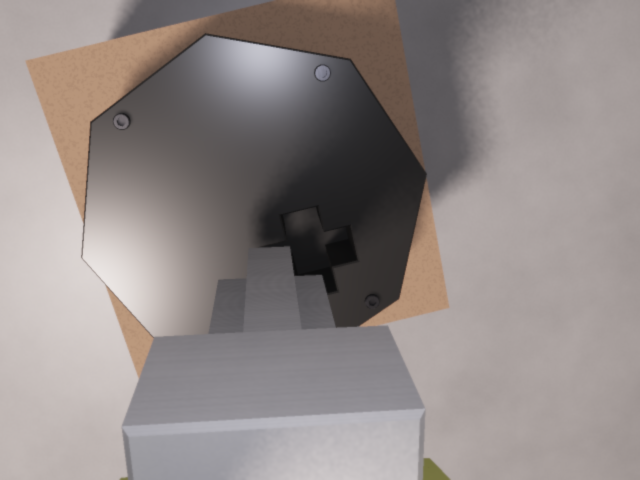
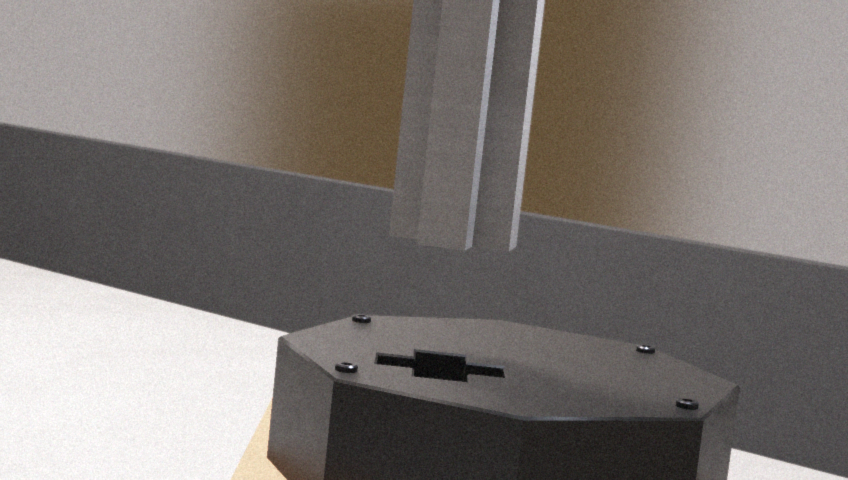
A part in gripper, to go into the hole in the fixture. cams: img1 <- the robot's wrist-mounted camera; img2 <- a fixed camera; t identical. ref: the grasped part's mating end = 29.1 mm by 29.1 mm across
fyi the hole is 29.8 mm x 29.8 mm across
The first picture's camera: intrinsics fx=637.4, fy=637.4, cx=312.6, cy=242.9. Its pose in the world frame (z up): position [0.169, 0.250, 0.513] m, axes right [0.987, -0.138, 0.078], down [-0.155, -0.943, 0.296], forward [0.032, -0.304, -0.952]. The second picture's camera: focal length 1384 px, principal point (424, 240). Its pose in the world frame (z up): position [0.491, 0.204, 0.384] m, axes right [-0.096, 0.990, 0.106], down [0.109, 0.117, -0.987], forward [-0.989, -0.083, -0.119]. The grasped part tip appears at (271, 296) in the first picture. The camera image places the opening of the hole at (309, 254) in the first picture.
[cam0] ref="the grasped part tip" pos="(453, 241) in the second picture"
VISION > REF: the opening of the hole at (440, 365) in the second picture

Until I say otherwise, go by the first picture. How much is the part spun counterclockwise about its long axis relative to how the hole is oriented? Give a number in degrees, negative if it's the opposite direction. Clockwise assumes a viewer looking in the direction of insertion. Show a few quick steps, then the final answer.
Across its tip, its midline runs from (219, 298) to (322, 293)
Matched to the hole, that would run from (221, 308) to (320, 284)
So it's rolled about 12° clockwise
Answer: -12
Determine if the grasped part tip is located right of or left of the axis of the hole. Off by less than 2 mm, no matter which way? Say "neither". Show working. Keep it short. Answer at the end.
Tip at (271, 296), hole at (309, 254)
Gap along the axis ≈ 27.7 mm
Pushed straight in, it lands at (269, 264)
Its miss has a component of 40.8 px left
Scale that way ≈ 3.08 px/mm
Offset = 40.8 / 3.08 = 13.2 mm
Answer: left
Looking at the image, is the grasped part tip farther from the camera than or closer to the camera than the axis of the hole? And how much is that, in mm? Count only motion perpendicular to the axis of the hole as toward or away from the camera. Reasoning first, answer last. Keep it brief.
The first picture: tip at (271, 296), hole at (309, 254)
The second picture: tip at (453, 241), hole at (440, 365)
Let g be the gap along the axis, d the offset away from the first picture's camera, and s the offset to the right in the first picture
s ≈ -13.3 mm
In the first picture it looks 9.0 mm out along the axis: 0.32 g + 0.94 d + 0.09 s = 9.0
In the second picture it looks 29.8 mm out along the axis: 0.98 g + 0.02 d - 0.21 s = 29.8
Solving: g = 27.5 mm, d = 1.5 mm
Answer: 1.5 mm farther
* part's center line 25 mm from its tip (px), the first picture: (272, 334)
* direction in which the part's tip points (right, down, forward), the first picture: [-0.08, -0.30, 0.95]
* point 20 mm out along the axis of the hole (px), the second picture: (450, 280)
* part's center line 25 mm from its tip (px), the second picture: (464, 137)
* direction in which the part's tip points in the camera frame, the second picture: [-0.11, 0.99, 0.12]
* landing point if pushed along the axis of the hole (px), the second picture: (440, 353)
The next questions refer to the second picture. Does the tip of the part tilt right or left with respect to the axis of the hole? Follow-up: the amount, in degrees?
0°
